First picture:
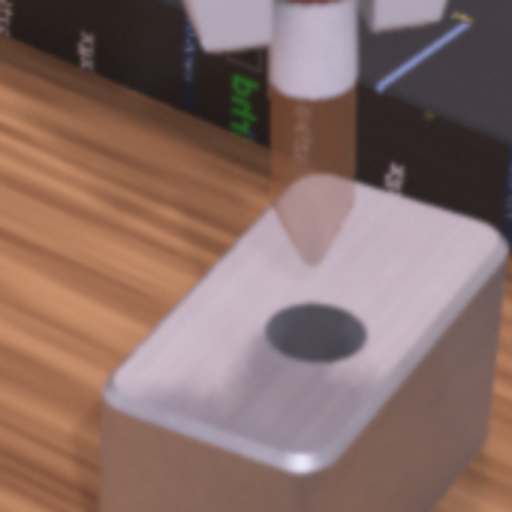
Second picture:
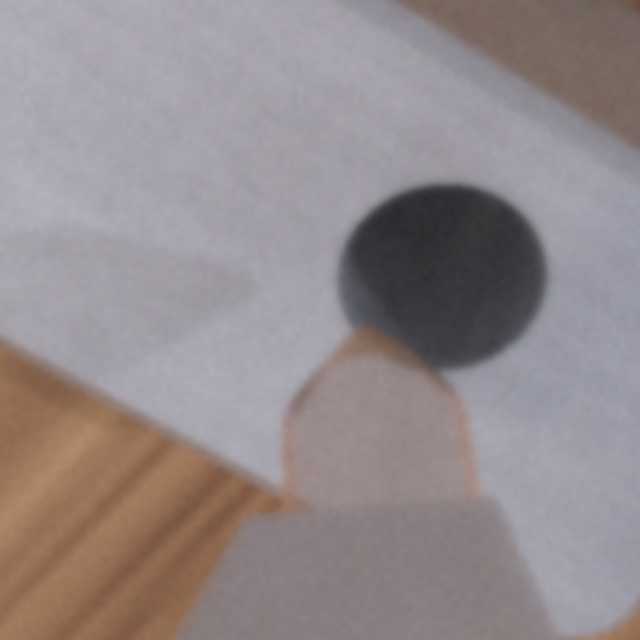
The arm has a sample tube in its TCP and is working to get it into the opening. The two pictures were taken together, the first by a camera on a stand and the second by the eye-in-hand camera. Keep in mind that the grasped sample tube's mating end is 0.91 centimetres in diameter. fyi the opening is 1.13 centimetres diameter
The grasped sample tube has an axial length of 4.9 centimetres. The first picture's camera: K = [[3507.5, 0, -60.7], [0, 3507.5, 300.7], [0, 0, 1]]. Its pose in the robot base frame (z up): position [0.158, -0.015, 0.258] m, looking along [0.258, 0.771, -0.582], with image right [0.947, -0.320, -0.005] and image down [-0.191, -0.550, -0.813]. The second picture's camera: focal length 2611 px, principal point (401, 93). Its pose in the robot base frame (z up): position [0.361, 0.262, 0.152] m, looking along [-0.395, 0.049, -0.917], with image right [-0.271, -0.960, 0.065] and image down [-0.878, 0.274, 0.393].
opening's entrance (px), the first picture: (316, 332)
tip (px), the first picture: (312, 259)
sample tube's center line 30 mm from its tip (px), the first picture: (313, 29)
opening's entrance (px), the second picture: (442, 278)
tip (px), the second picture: (365, 345)
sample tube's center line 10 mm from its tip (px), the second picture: (377, 456)
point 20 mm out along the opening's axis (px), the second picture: (476, 476)
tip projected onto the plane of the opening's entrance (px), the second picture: (358, 284)
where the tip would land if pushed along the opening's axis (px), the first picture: (309, 309)
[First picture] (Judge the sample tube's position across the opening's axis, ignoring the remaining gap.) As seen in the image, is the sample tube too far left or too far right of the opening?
Too far left
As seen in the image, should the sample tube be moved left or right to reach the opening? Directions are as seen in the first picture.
Right
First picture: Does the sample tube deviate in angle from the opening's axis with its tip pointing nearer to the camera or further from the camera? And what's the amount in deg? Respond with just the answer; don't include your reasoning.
further, 0.9 degrees
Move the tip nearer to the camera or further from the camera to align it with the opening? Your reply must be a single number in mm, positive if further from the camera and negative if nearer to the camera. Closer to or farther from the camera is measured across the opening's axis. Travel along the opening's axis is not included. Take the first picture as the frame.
-4.4
